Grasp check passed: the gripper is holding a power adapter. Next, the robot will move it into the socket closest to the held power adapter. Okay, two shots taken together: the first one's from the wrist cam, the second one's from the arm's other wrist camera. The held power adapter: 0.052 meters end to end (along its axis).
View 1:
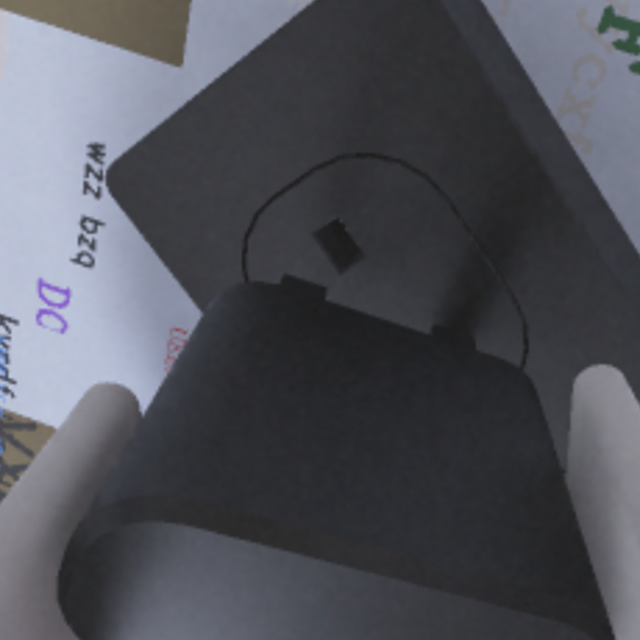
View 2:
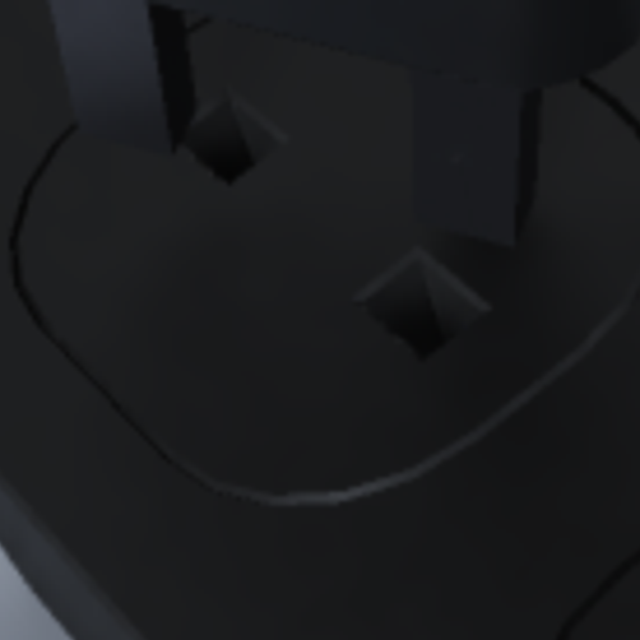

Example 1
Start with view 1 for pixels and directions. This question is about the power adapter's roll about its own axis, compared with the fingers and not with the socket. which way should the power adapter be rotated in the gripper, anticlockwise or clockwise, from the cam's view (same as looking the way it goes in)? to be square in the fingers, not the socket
anticlockwise
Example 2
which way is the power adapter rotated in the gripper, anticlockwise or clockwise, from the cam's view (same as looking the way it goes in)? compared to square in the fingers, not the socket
clockwise
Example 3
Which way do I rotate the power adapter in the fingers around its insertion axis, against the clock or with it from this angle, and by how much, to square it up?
Against the clock, 23°
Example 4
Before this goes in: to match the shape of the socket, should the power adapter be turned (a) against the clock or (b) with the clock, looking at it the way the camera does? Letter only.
b
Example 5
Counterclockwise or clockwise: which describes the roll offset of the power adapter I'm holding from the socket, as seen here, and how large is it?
Counterclockwise, 33°.
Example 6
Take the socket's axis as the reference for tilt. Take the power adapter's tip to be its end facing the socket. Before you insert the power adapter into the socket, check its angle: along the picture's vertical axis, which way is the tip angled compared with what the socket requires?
Up
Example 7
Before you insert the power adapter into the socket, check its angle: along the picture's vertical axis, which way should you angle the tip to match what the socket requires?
Down
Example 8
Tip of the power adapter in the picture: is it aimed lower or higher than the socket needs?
higher
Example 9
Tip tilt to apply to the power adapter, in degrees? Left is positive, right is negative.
-13°
